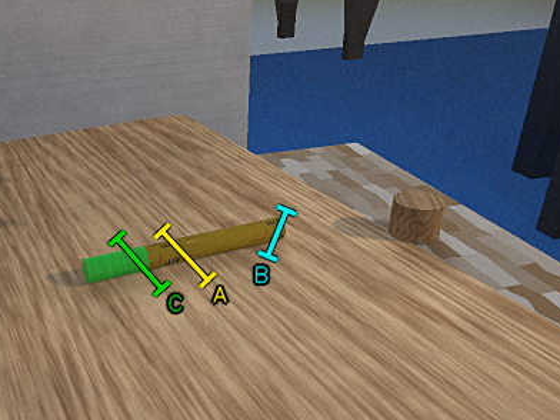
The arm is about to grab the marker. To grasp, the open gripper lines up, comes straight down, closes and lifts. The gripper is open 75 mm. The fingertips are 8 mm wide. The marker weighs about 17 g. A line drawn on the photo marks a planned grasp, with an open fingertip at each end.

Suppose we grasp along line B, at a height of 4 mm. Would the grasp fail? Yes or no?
Yes
